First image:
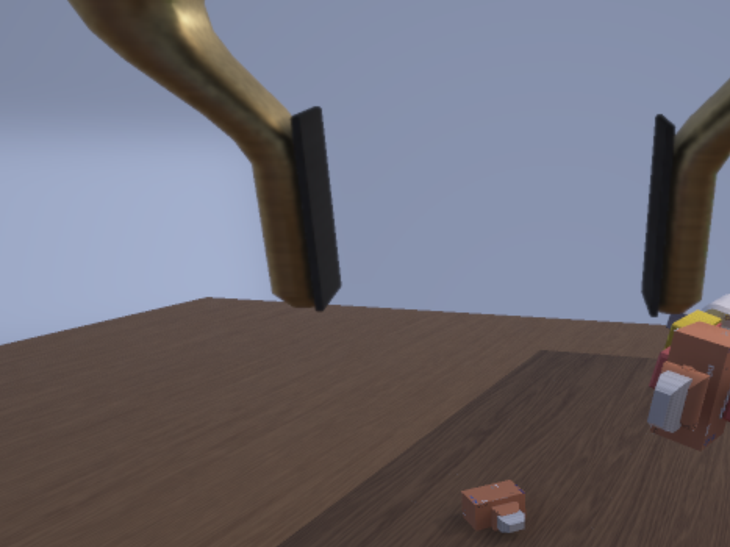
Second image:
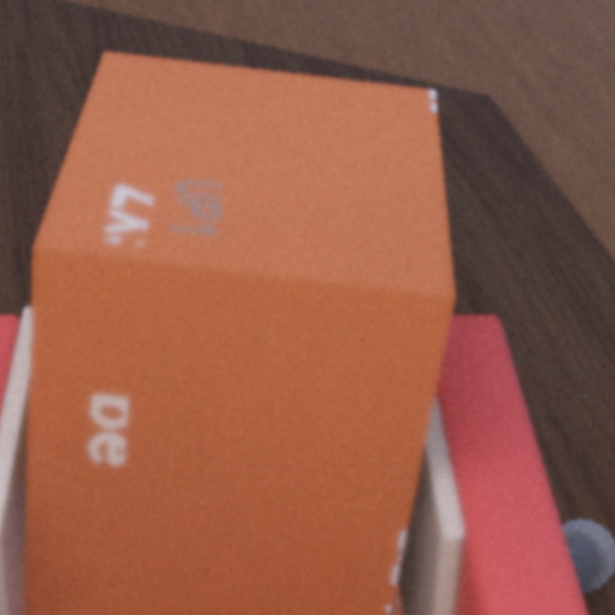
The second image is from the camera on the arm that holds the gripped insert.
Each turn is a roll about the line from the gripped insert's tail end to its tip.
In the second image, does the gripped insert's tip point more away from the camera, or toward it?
away

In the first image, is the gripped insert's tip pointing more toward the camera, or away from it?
toward

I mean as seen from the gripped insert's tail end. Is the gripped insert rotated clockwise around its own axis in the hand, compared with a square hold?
yes

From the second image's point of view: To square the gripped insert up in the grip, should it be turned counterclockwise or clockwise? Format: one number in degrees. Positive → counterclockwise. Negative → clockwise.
5
